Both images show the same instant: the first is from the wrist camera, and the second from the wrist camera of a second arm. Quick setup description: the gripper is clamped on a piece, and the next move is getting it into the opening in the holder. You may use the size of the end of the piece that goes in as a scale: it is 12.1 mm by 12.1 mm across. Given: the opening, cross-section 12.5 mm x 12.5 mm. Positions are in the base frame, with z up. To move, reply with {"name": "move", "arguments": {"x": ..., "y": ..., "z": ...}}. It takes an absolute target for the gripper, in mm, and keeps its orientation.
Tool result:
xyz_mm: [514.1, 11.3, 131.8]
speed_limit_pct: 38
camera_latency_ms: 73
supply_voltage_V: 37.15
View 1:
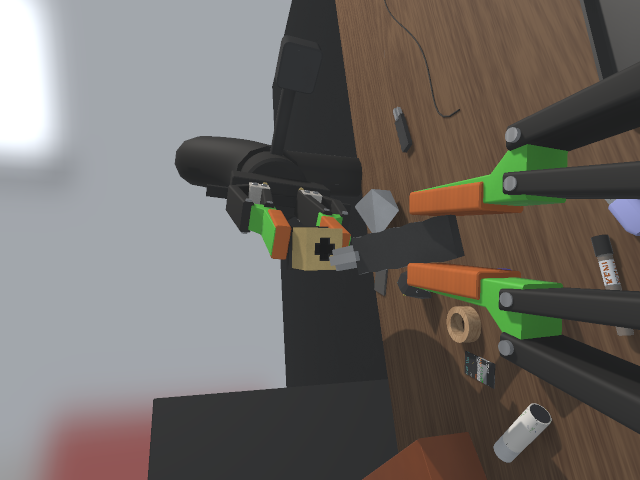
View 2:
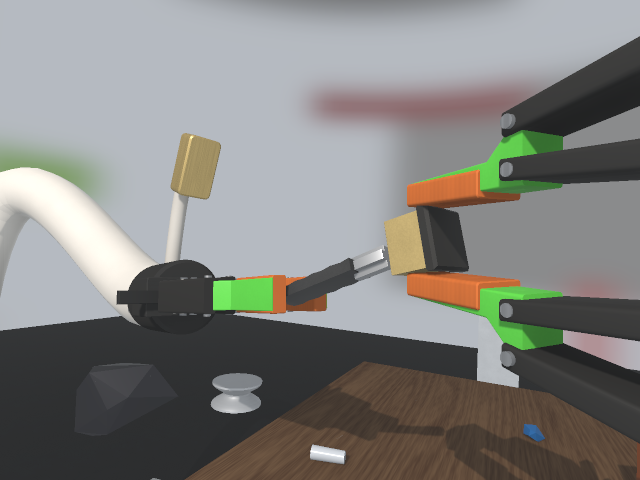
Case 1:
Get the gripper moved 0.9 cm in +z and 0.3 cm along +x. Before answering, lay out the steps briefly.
Now at [514.1, 11.3, 131.8]
Move by [3.0, 0.0, 9.0]
x: 514.1 + 3.0 = 517.1
y: 11.3 + 0.0 = 11.3
z: 131.8 + 9.0 = 140.8
So: {"name": "move", "arguments": {"x": 517.1, "y": 11.3, "z": 140.8}}

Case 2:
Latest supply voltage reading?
37.15 V
